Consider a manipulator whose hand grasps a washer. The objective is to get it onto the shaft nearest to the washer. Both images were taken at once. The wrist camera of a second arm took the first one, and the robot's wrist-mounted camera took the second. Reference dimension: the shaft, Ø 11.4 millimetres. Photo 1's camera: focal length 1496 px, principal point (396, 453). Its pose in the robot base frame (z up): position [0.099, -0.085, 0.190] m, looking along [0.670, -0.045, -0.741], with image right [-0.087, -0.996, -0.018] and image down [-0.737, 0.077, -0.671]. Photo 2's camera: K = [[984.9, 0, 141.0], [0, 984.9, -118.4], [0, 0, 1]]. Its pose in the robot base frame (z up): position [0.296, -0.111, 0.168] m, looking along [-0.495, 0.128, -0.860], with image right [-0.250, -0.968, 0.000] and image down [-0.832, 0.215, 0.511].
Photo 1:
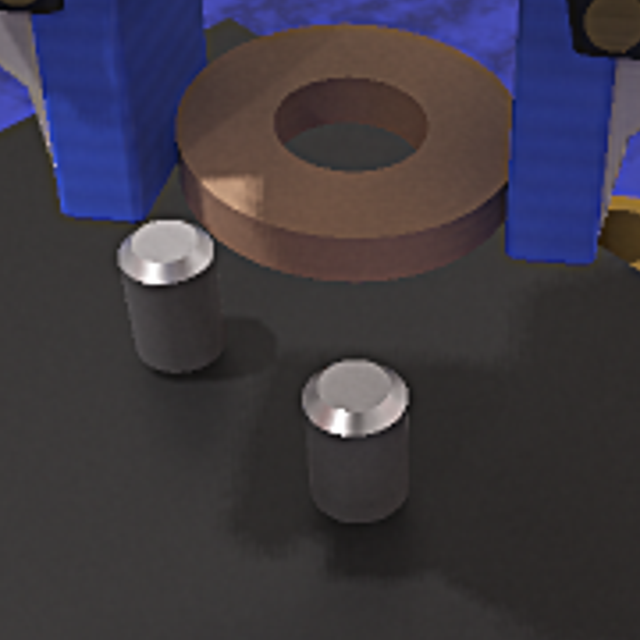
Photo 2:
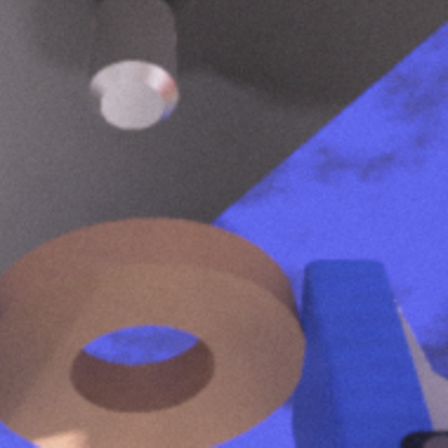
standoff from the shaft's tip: 29.4 mm
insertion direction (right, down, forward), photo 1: [0.02, 0.67, 0.74]
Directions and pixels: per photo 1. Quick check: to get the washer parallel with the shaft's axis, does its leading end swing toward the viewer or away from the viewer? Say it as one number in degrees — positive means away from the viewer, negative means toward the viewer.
-1
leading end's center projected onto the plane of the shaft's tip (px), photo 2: (139, 111)
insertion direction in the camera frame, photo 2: [0.00, -0.51, 0.86]
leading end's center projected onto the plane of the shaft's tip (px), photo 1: (361, 392)
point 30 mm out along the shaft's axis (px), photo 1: (341, 156)
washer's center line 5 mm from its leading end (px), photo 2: (142, 369)
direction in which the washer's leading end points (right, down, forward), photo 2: [-0.07, -0.52, 0.85]
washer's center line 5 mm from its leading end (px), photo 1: (351, 124)
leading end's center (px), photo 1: (349, 168)
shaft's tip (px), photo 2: (132, 105)
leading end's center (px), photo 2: (139, 322)
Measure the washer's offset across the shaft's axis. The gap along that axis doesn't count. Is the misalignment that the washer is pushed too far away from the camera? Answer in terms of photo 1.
No
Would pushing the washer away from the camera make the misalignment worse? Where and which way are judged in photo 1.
No
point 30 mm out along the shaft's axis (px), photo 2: (130, 321)
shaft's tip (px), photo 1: (354, 385)
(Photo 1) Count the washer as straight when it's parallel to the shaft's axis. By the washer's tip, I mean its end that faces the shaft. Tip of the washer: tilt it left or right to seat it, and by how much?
Right by 4°
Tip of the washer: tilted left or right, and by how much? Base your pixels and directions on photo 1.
Left by 4°
